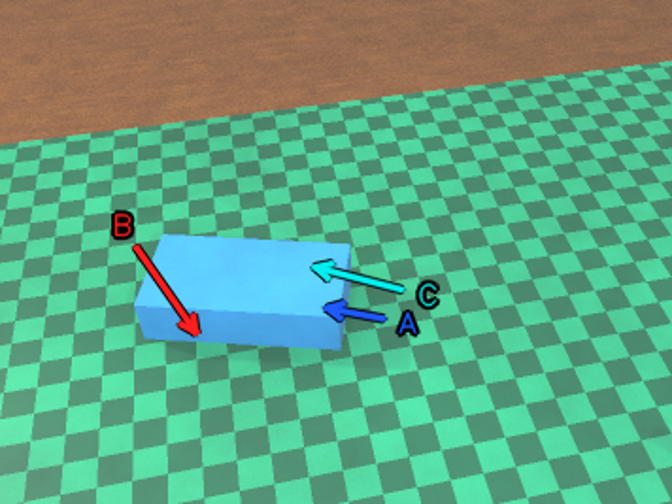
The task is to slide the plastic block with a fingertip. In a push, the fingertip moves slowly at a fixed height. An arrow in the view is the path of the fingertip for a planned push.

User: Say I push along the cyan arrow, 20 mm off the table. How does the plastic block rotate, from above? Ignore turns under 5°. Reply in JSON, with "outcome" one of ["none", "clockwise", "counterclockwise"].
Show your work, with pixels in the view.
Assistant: The push goes from (401, 289) to (315, 267).
In the view, it goes mostly left.
The center of mass is at (249, 290). Projected to the push's height, it's at (247, 281).
The push's line passes above the center of mass.
Pushing left, above the center of mass, turns it counterclockwise.
Answer: {"outcome": "counterclockwise"}
